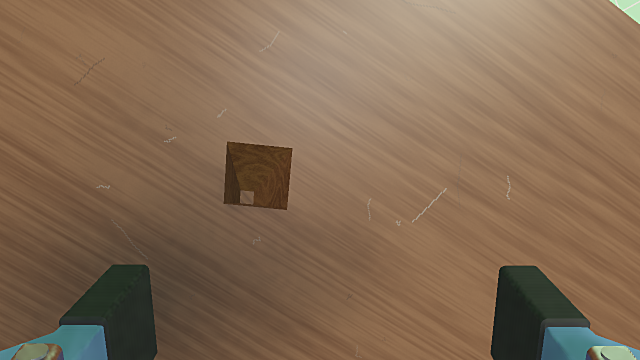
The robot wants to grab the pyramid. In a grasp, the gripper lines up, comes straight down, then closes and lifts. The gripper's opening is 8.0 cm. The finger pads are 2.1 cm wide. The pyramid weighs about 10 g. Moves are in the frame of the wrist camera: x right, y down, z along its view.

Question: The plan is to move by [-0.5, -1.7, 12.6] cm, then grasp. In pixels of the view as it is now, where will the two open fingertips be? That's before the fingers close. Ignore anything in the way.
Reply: [229, 208] and [392, 208]

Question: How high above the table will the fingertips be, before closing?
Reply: 2.1 cm

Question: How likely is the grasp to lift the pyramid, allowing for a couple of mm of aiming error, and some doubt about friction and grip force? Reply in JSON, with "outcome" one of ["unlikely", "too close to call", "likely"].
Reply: {"outcome": "likely"}
